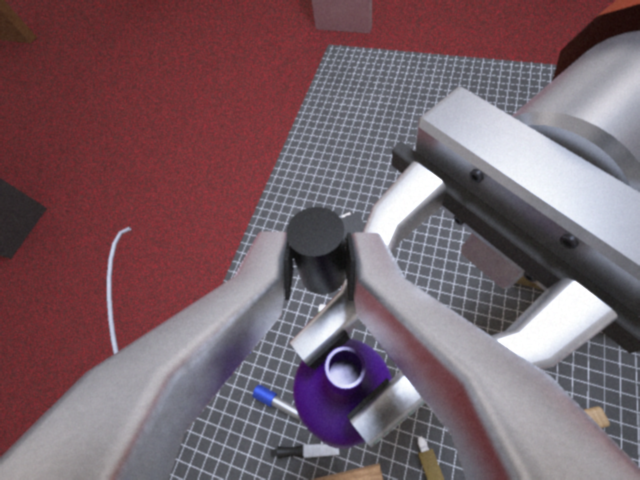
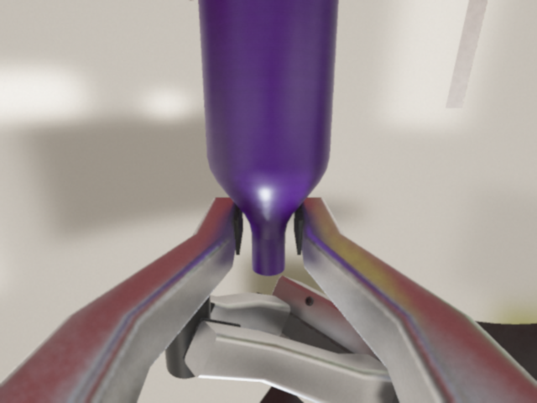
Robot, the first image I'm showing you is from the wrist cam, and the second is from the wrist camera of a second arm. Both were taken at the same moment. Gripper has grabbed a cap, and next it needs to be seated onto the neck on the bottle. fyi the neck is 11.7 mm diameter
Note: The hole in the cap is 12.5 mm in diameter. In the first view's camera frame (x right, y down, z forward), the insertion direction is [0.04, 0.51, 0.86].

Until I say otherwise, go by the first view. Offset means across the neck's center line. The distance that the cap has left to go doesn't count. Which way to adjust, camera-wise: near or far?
Near.

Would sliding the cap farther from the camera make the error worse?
Yes

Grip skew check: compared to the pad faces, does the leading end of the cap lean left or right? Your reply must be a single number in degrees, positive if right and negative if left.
6

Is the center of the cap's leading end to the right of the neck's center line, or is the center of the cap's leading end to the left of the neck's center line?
left

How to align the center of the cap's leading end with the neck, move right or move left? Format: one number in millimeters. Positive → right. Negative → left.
6

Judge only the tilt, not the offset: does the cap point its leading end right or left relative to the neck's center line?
right

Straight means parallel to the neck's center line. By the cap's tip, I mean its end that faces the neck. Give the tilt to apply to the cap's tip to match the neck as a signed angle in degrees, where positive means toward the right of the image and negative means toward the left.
-3°
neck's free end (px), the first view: [345, 367]
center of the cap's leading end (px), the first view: [323, 272]
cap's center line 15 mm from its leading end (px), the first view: [318, 250]
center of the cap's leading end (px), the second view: [185, 295]
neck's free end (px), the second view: [268, 267]
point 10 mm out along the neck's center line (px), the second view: [268, 292]
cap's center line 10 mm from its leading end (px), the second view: [187, 321]
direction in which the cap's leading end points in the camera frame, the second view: [0.03, -0.95, -0.32]
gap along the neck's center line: 2 mm
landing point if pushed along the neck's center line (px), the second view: [184, 289]
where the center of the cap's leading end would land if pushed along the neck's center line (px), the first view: [323, 275]
